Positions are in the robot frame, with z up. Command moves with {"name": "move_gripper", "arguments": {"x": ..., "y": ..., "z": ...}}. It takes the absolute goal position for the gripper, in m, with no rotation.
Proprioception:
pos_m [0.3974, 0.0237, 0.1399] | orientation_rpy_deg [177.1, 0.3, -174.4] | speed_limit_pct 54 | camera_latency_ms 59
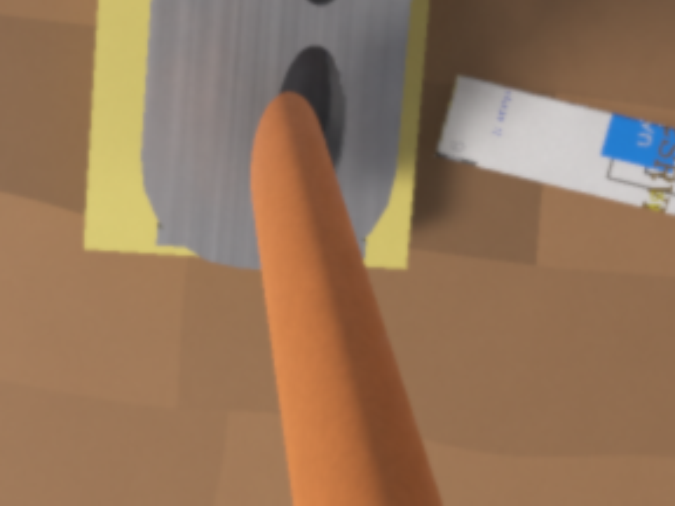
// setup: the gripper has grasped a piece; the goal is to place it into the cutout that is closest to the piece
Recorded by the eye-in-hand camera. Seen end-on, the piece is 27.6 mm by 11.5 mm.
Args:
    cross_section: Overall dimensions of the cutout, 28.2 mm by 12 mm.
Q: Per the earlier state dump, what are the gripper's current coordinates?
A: [0.3974, 0.0237, 0.1399]
